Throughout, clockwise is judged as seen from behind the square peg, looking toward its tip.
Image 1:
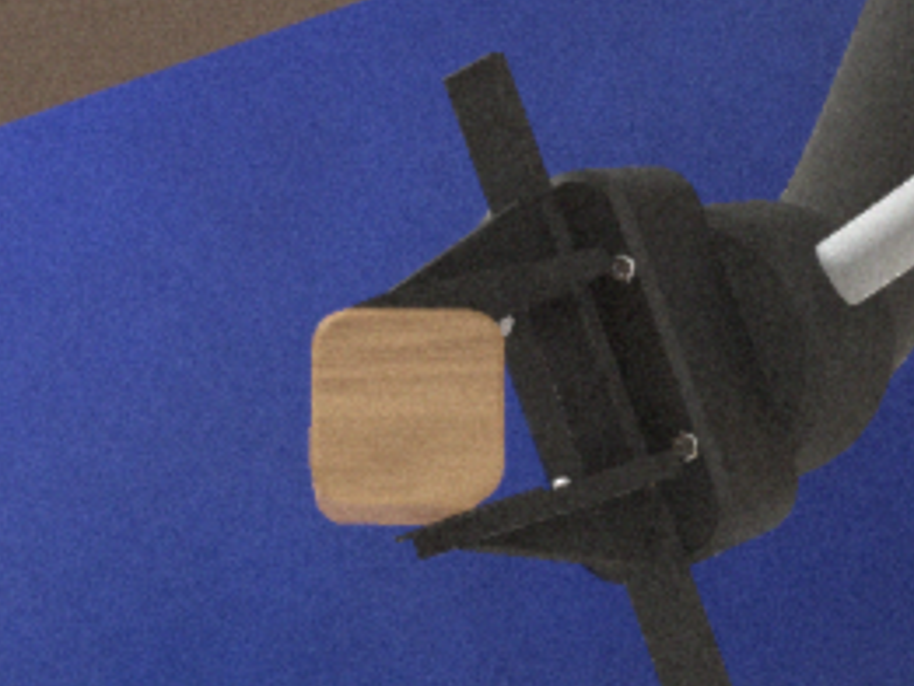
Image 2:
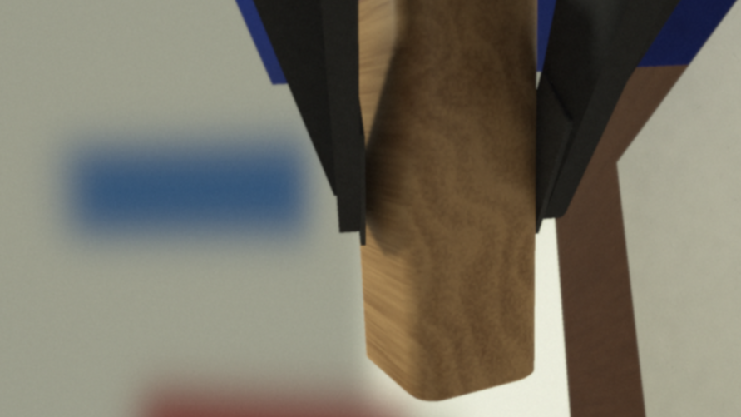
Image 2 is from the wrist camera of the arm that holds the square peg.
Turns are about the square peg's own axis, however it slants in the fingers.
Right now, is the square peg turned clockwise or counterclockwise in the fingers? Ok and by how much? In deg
20° counterclockwise

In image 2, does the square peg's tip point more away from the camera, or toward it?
away
